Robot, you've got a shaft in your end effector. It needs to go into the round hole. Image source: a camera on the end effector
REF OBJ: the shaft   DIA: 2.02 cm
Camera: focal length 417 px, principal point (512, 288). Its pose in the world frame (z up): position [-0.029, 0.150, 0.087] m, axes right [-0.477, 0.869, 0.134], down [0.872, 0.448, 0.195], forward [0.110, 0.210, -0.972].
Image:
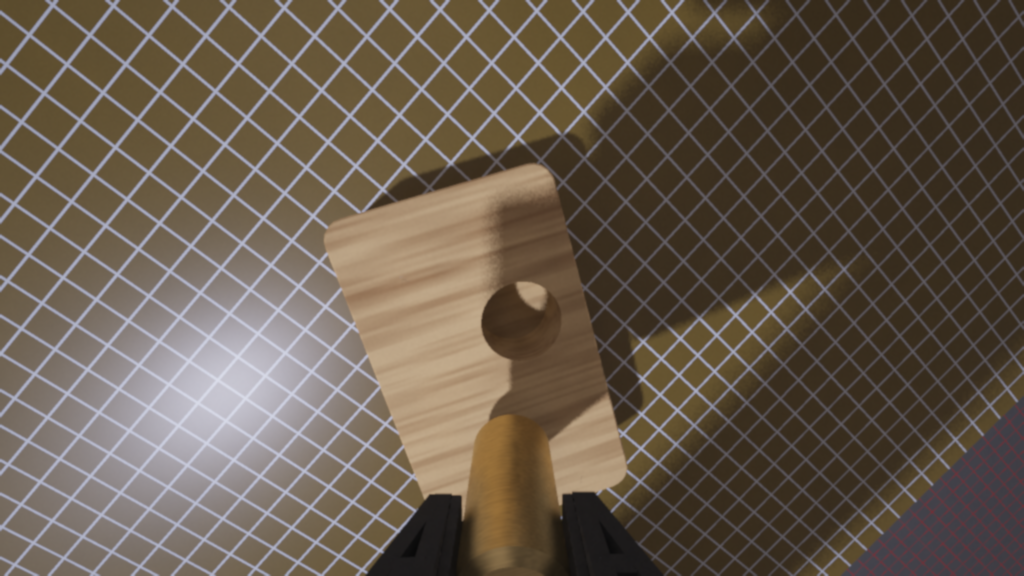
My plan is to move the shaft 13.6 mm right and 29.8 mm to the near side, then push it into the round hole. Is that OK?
Not yet. Swing the shaft's back end 7° right, pivoting on its leading end. Then make that move, and guide it straight in.
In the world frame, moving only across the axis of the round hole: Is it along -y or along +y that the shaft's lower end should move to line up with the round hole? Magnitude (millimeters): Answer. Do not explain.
12.3 mm -y
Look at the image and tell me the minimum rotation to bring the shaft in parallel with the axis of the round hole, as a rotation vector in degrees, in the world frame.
[-6, -4, 0]
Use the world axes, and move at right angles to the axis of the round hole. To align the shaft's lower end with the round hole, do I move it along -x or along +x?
-x
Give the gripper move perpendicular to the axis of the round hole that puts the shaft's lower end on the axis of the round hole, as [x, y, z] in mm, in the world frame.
[-30.3, -12.3, 0.0]
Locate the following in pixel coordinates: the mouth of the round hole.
(521, 322)
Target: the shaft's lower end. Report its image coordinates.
(511, 444)
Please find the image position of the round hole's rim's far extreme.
(533, 358)
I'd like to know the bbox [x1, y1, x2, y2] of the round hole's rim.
[481, 282, 561, 360]
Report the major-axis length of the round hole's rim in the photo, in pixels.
82
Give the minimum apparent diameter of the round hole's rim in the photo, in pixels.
77
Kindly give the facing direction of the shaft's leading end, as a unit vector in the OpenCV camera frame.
[-0.01, -0.21, 0.98]
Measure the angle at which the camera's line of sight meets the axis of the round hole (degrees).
18
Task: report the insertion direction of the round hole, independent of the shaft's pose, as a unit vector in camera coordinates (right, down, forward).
[-0.13, -0.20, 0.97]
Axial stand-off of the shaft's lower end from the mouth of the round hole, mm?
6.6 mm
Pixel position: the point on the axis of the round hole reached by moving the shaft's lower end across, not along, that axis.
(525, 329)
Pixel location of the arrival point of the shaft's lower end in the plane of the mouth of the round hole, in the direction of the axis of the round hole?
(508, 431)
